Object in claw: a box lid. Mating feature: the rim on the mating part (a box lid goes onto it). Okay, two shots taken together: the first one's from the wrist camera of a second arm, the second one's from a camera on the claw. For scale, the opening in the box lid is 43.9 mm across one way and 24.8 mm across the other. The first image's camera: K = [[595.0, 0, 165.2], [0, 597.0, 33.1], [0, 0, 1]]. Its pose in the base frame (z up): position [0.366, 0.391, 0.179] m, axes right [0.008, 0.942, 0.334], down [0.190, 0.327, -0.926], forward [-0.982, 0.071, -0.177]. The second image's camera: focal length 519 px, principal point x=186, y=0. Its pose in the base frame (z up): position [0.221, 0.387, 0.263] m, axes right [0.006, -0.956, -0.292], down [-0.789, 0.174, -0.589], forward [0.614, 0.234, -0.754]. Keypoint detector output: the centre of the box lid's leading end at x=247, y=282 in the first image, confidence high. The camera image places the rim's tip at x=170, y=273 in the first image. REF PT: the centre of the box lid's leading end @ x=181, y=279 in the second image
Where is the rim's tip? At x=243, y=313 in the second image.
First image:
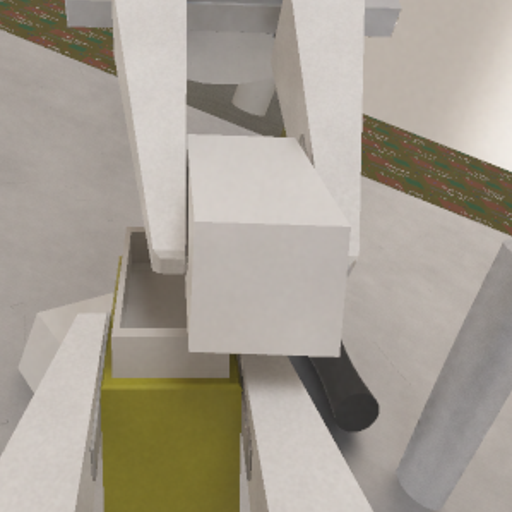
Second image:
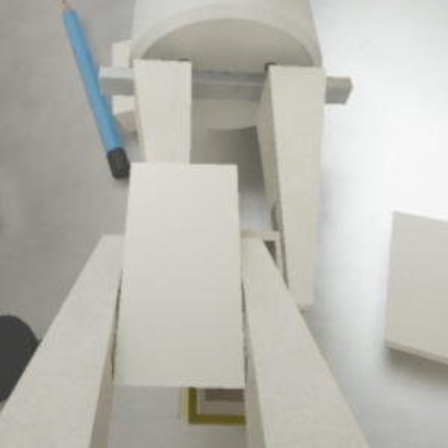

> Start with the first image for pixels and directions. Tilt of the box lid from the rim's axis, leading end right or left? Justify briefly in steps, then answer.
Leading end at x=247, y=282
20 mm back along its center line: x=252, y=196
If it were straight, that would be at x=249, y=197
The difference has a component of 3.5 px right
At about 4.69 px/mm, that's 3.5 / 4.69 = 0.7 mm
Its tail end leans asin(0.7 / 20) = 2° that way, so its leading end points left
Final answer: Left
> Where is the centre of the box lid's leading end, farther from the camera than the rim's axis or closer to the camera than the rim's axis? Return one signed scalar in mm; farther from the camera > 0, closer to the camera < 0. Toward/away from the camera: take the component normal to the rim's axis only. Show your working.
Leading end at x=247, y=282, rim at x=170, y=273
Gap along the axis ≈ 2.5 mm
Pushed straight on, it lands at x=247, y=292
Its miss has a component of 16.1 px closer to the camera
Scale that way ≈ 2.64 px/mm
Offset = 16.1 / 2.64 = 6.1 mm
Final answer: -6.1
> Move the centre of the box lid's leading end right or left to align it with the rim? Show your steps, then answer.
Leading end at x=247, y=282, rim at x=170, y=273
Gap along the axis ≈ 2.5 mm
Pushed straight on, it lands at x=247, y=292
Its miss has a component of 76.9 px right
Scale that way ≈ 4.41 px/mm
Offset = 76.9 / 4.41 = 17.4 mm
Final answer: Left
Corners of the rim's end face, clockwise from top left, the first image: x=126, y=227, x=213, y=226, x=230, y=336, x=111, y=336
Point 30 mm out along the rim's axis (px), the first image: x=169, y=151
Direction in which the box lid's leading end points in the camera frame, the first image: [-0.03, 0.99, 0.16]
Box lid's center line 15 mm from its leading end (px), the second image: x=181, y=270
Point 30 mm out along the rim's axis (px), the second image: x=261, y=295
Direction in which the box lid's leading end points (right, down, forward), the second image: [-0.01, 0.59, 0.81]
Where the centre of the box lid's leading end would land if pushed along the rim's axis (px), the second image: x=181, y=281
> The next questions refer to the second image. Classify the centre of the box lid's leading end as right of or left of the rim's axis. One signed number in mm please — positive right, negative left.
-16.8
